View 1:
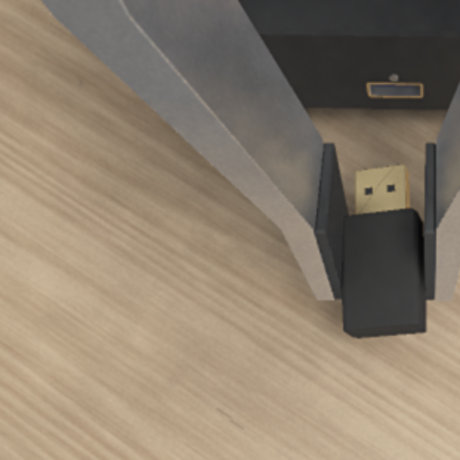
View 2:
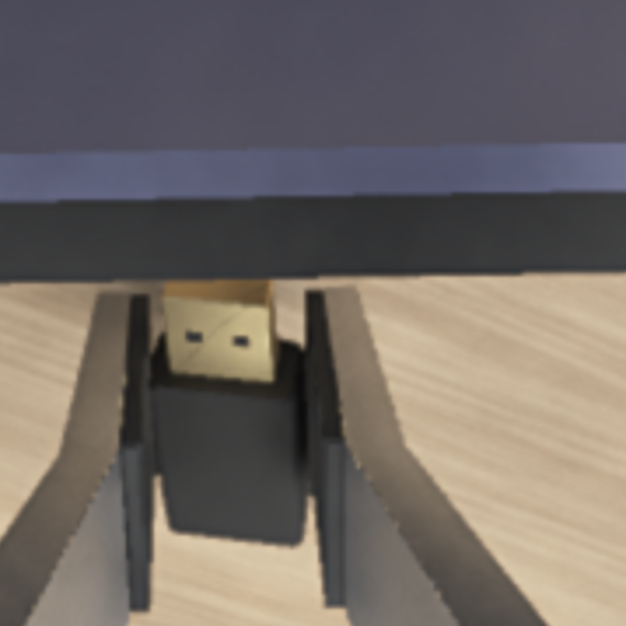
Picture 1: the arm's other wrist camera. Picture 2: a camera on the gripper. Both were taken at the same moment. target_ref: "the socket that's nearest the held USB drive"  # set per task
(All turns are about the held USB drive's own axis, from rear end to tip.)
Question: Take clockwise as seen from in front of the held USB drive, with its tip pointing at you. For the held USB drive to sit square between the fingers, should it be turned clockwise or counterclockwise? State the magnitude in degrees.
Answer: Counterclockwise, 11°
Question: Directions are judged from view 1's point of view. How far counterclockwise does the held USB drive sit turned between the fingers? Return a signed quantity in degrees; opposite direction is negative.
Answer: 11
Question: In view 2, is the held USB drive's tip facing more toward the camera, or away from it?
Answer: Toward
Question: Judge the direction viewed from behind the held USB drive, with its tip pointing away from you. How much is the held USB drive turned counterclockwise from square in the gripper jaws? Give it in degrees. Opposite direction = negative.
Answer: 11
